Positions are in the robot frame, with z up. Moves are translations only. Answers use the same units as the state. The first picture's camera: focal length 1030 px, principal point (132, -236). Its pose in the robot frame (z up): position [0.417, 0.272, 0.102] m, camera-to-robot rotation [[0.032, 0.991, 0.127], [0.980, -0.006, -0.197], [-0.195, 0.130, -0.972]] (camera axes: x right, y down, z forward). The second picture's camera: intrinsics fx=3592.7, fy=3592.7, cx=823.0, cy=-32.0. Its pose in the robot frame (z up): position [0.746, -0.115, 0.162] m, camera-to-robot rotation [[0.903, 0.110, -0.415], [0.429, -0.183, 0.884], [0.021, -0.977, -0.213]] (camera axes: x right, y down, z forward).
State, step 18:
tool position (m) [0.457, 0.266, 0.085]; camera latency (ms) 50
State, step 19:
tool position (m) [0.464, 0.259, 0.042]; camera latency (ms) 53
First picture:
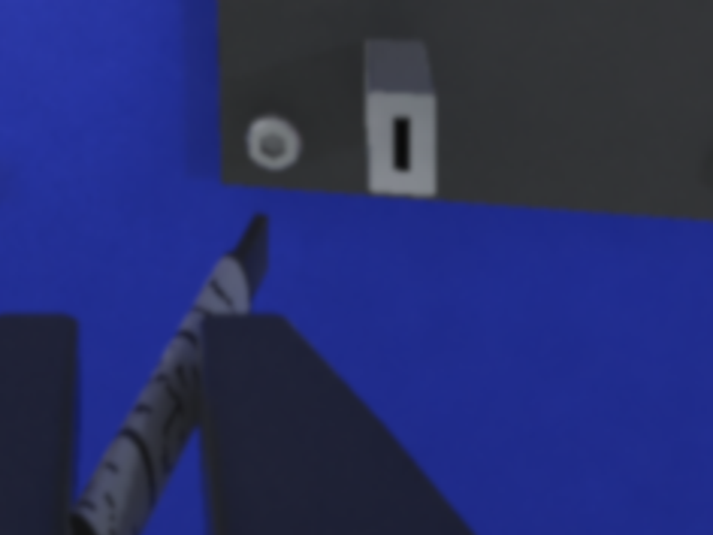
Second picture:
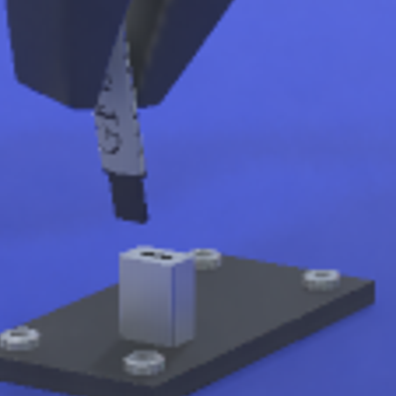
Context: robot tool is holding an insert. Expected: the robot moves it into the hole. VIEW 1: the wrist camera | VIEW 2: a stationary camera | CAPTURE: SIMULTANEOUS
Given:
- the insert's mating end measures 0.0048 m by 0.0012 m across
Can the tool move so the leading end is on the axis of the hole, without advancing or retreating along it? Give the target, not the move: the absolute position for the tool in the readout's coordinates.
[0.460, 0.270, 0.042]

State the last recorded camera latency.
53 ms

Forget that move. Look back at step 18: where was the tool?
[0.457, 0.266, 0.085]

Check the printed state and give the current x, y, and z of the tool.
[0.464, 0.259, 0.042]
